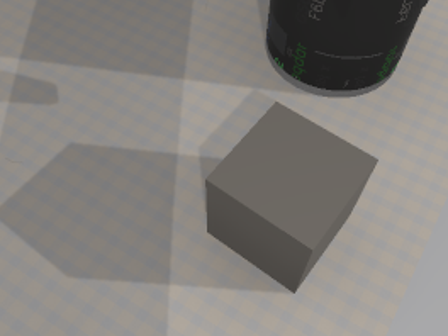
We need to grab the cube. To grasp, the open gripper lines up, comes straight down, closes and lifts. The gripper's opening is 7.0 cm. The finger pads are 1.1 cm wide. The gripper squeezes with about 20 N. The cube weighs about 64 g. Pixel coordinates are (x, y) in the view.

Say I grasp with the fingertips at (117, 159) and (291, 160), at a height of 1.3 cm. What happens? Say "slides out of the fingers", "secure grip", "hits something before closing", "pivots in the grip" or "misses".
hits something before closing
